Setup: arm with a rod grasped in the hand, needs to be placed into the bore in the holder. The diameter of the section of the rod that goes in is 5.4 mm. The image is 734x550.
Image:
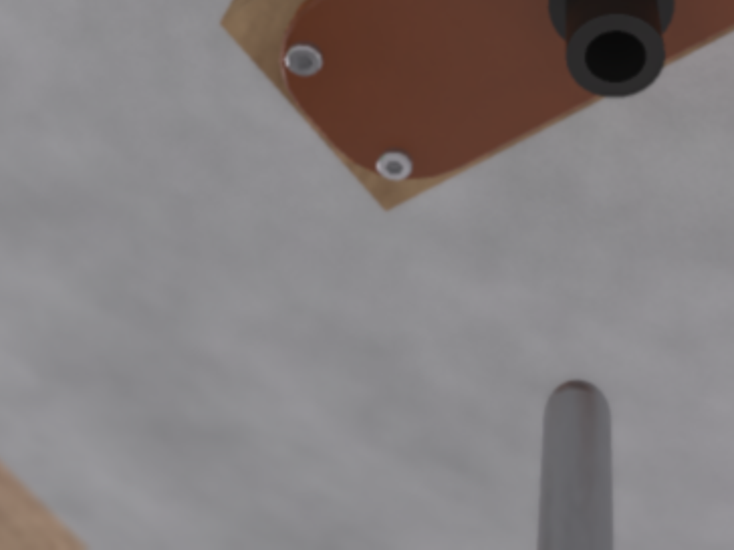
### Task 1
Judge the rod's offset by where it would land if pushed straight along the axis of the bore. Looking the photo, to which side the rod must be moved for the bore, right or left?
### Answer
Right
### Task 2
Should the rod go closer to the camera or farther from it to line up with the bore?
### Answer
Closer
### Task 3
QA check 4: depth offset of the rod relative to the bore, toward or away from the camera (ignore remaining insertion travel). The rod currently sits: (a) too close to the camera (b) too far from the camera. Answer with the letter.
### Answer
b
